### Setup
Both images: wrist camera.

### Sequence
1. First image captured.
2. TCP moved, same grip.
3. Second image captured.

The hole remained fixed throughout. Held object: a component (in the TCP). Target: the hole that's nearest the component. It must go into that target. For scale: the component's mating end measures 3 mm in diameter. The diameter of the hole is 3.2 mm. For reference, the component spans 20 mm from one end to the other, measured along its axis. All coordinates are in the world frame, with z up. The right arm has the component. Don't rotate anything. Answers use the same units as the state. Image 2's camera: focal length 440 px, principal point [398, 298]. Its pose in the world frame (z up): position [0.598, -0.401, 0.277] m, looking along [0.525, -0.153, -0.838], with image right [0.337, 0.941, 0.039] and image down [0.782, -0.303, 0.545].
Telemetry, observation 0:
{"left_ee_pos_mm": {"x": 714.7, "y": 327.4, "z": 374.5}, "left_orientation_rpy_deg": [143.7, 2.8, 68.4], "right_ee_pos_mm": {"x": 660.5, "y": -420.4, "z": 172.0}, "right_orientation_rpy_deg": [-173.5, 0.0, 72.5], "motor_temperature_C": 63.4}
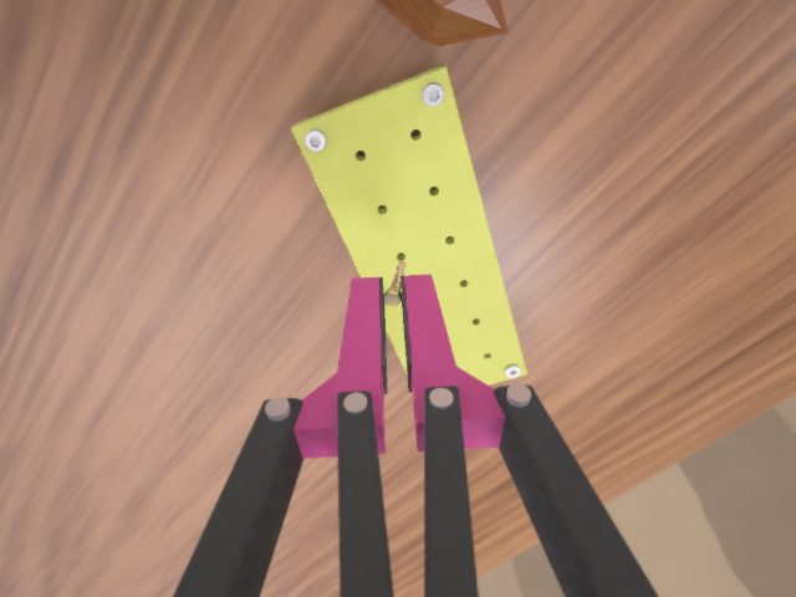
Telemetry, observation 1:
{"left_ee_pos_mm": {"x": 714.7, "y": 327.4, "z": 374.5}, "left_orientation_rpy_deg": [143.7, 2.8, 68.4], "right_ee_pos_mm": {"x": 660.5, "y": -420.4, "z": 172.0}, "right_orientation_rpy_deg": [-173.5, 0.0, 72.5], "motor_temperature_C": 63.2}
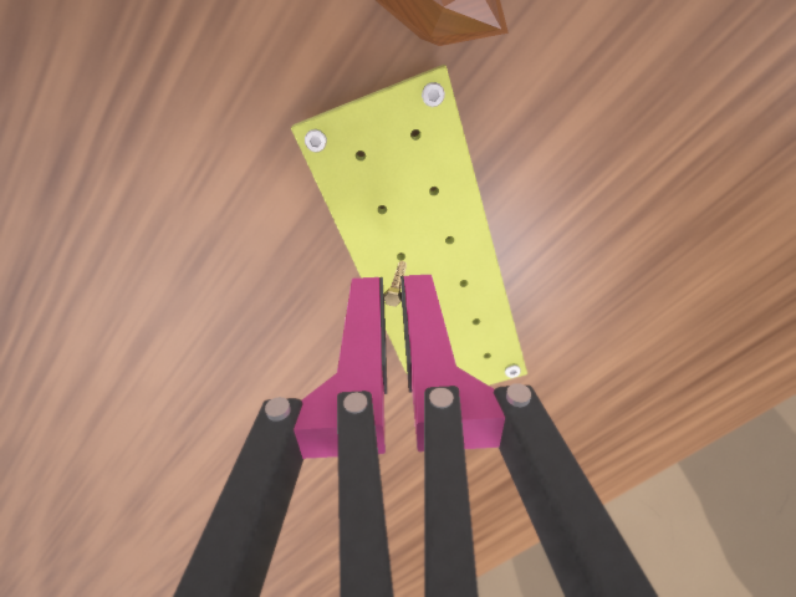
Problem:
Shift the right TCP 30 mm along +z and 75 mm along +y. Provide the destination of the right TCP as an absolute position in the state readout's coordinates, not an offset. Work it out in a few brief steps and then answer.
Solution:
Now at {"x": 660.5, "y": -420.4, "z": 172.0}
Move by {"x": 0.0, "y": 75.0, "z": 30.0}
x: 660.5 + 0.0 = 660.5
y: -420.4 + 75.0 = -345.4
z: 172.0 + 30.0 = 202.0
So: {"x": 660.5, "y": -345.4, "z": 202.0}
